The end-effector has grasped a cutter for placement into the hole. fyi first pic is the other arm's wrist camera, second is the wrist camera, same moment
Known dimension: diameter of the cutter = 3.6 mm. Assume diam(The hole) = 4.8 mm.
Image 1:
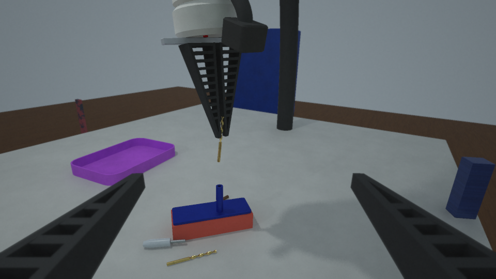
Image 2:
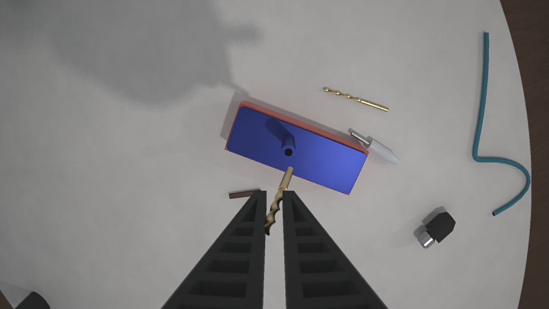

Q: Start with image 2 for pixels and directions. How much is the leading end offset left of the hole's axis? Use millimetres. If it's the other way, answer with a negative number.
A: -1

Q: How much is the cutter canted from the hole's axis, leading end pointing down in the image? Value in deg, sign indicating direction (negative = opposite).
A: -1

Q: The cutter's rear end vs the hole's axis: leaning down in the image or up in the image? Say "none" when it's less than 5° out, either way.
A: none
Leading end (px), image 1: (218, 161)
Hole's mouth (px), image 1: (219, 186)
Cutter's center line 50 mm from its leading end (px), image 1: (222, 121)
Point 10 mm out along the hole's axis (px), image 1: (219, 178)
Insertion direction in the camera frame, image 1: [-0.03, 0.94, 0.33]
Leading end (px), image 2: (290, 169)
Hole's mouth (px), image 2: (288, 152)
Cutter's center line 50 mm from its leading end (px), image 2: (270, 221)
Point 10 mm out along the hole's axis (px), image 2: (288, 156)
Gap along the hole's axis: 33 mm
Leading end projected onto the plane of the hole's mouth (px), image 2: (289, 152)
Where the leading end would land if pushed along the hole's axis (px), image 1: (218, 186)
